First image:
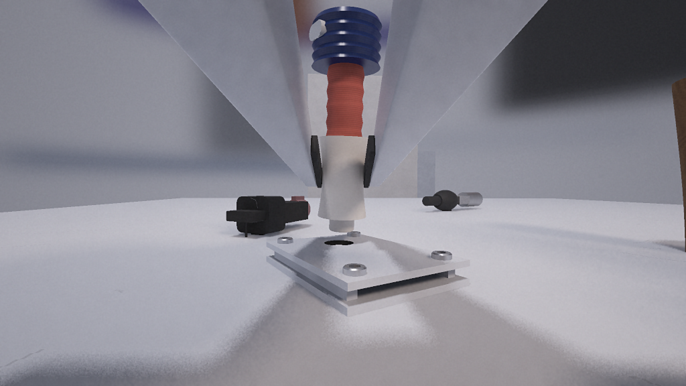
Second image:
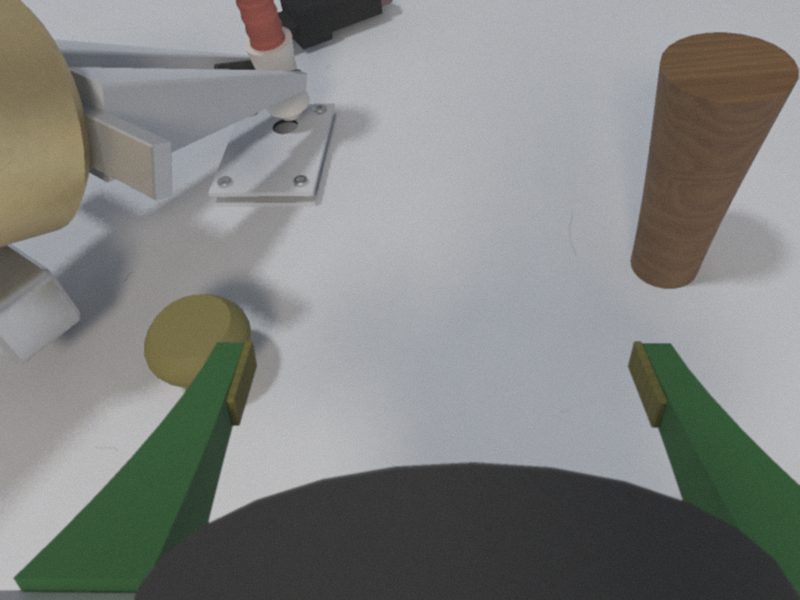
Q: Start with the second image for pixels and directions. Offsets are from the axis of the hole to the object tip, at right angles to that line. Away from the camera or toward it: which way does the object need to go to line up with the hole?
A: toward

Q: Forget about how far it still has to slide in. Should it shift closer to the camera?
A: Yes

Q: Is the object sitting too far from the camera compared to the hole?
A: Yes

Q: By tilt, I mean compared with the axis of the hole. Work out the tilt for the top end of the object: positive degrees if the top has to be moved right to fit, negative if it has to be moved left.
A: +3°

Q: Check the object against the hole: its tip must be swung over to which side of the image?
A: Left

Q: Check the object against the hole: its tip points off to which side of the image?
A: Right

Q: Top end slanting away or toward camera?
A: toward

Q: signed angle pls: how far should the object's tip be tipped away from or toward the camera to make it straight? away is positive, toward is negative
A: -4°

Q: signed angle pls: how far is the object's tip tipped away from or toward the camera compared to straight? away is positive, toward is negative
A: +4°

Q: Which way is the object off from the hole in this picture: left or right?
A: right

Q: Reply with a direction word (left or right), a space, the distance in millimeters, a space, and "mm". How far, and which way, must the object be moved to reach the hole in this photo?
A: left 3.8 mm
